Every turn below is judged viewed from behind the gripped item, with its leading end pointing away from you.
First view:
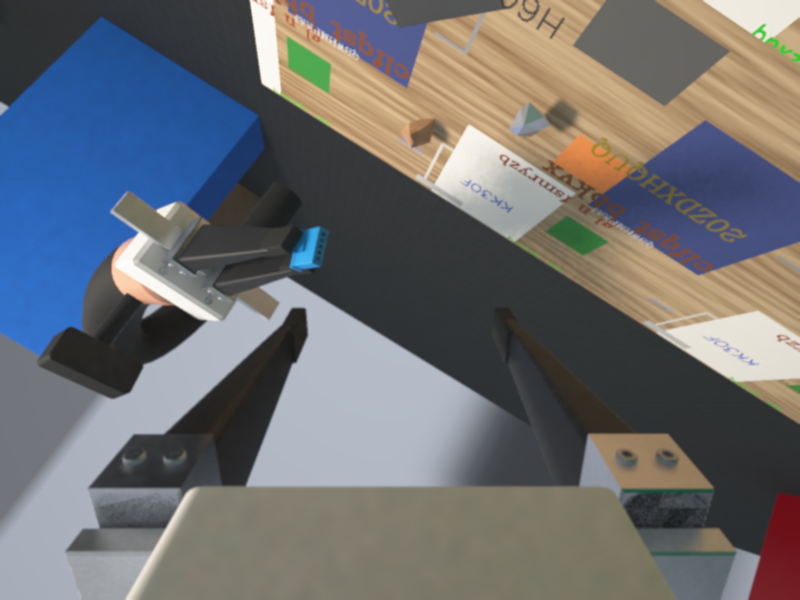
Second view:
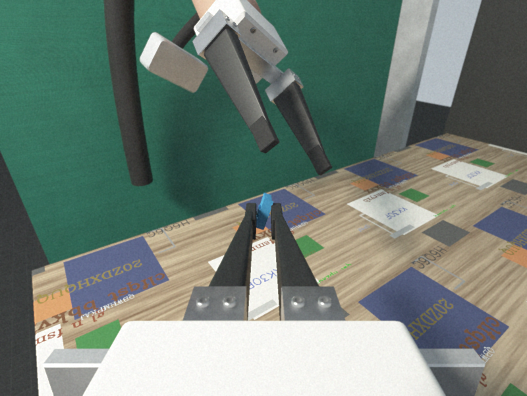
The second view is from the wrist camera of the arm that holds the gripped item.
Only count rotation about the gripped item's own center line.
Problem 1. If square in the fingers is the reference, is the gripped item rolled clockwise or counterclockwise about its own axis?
clockwise
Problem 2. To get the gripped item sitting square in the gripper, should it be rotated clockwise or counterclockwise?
counterclockwise
